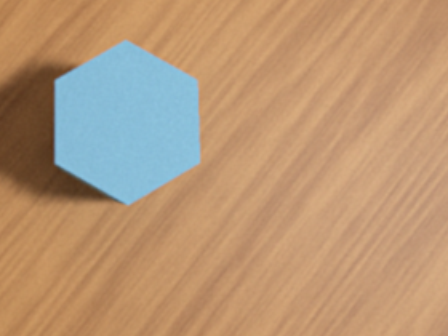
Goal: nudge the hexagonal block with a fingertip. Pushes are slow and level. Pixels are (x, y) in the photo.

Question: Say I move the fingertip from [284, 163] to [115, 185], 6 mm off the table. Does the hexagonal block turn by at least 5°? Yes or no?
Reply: Yes

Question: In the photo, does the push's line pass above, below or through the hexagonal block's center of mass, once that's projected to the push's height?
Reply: Below it

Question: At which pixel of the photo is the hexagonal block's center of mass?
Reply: [120, 128]

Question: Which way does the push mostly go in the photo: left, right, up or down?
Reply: left
